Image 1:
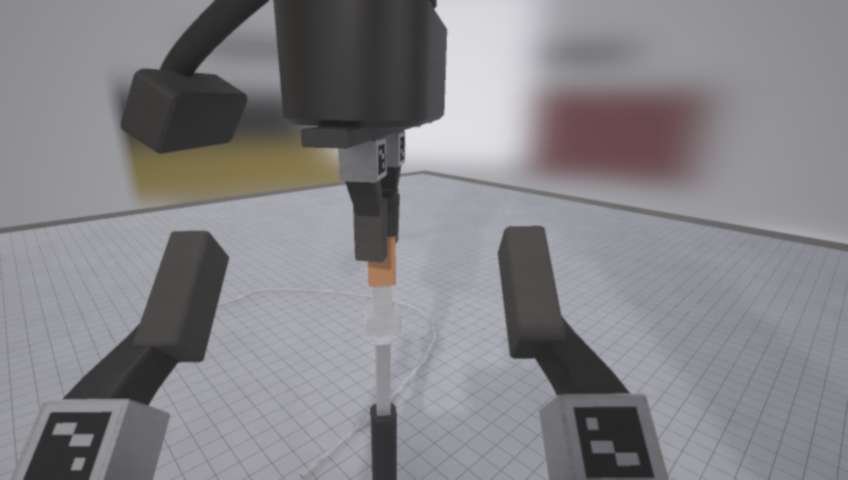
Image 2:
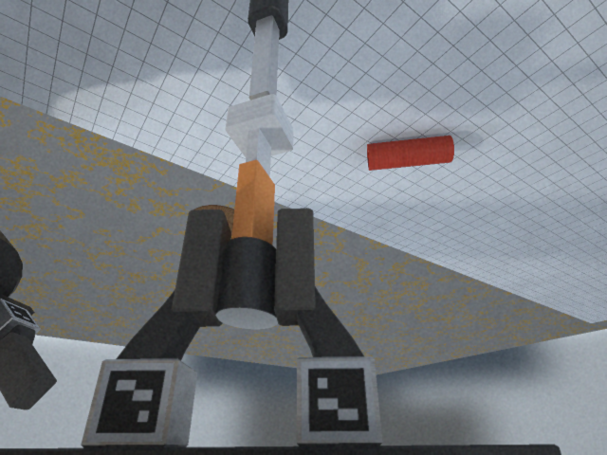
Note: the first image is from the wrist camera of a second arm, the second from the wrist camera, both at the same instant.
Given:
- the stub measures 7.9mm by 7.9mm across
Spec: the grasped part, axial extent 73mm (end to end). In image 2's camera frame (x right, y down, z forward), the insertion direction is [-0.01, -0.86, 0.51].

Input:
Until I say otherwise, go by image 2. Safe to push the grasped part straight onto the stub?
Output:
Yes. It's lined up and straight, so push it straight on.

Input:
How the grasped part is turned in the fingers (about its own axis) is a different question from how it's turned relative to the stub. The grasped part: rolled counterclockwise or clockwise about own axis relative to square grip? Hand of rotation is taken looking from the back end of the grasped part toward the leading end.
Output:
Counterclockwise

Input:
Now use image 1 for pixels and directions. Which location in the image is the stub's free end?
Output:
(382, 340)

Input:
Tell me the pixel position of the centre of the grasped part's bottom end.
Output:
(382, 326)

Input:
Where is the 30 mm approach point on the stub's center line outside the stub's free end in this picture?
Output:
(381, 291)

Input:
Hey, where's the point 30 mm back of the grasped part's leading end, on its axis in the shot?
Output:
(381, 275)

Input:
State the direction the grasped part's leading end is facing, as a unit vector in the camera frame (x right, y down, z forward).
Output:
[-0.02, 0.94, 0.33]

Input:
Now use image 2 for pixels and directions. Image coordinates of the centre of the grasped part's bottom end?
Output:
(261, 118)

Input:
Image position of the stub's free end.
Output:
(262, 101)

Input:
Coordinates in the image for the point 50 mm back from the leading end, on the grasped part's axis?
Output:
(253, 242)

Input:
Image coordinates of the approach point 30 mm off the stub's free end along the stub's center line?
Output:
(258, 164)

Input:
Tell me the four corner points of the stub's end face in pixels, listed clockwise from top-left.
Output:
(248, 96), (268, 90), (276, 106), (257, 112)

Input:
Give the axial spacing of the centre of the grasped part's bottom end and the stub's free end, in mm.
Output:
8.8 mm

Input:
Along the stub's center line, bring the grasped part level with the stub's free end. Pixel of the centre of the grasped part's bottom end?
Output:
(262, 101)

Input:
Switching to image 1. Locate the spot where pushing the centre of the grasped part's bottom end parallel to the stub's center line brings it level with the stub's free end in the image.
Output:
(382, 340)

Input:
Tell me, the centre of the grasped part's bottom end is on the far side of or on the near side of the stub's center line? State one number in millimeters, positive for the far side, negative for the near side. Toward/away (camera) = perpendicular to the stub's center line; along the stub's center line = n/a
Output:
0.0
